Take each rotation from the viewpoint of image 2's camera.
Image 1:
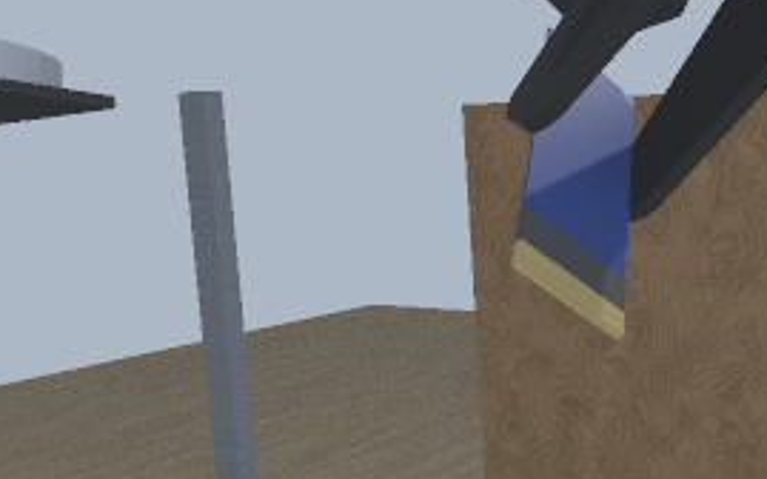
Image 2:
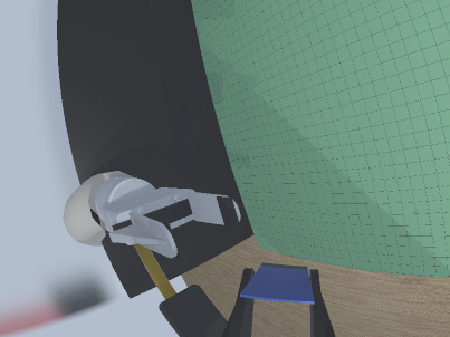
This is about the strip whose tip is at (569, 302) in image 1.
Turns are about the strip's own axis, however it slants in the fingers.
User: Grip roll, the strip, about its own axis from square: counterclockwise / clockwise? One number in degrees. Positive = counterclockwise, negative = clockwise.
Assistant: -4

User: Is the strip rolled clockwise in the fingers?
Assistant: yes
